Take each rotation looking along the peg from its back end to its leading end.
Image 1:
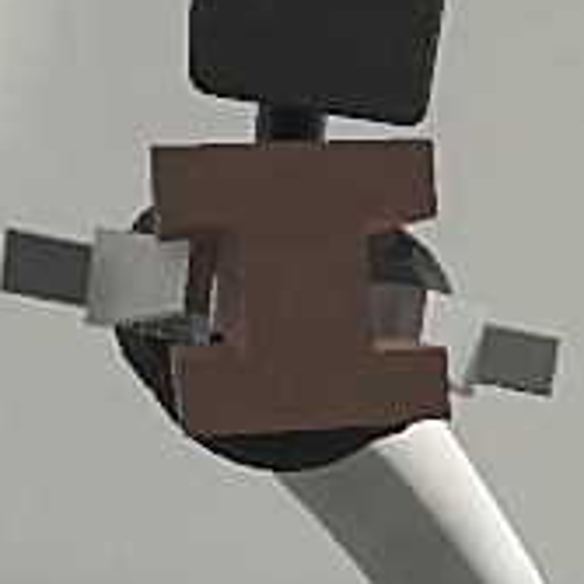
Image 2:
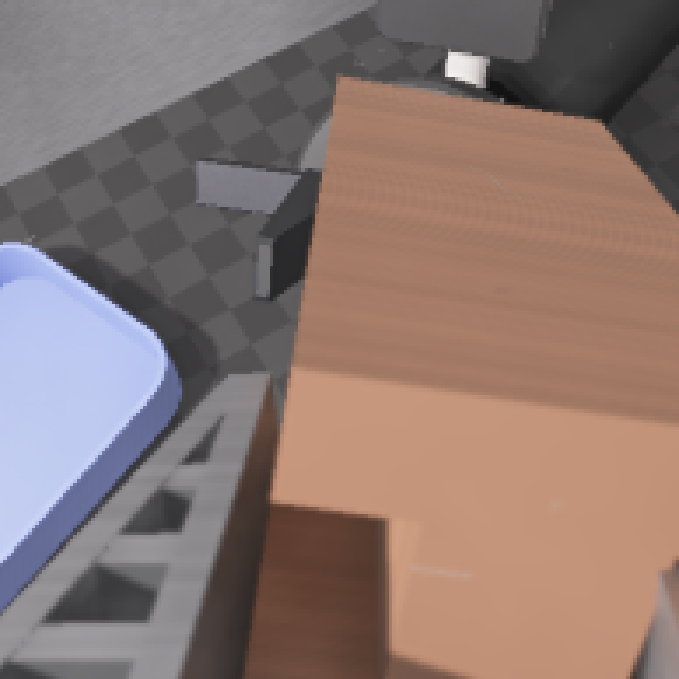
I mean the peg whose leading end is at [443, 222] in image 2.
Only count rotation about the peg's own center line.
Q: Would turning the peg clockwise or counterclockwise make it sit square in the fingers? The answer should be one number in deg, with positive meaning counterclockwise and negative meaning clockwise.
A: 14
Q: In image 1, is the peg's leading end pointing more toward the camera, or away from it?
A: Toward
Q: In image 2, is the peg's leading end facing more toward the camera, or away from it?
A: Away
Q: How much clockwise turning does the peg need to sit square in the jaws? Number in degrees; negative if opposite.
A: -14
